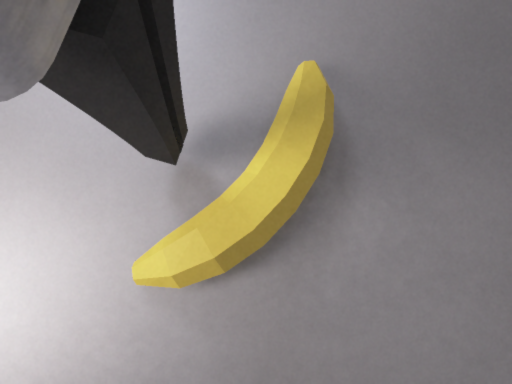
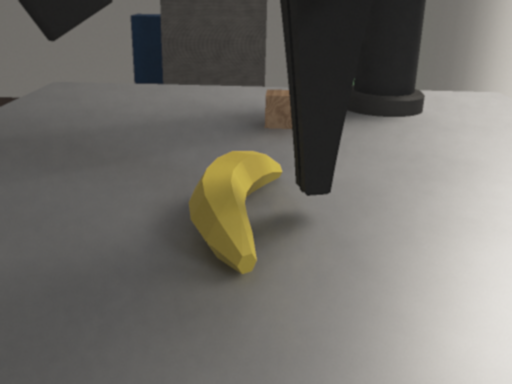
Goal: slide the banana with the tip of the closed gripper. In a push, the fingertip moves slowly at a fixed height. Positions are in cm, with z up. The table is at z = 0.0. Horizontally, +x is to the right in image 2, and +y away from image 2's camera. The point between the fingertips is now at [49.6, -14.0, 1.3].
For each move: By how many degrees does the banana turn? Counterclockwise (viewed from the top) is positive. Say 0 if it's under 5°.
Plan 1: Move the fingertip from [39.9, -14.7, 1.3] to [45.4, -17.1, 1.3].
34
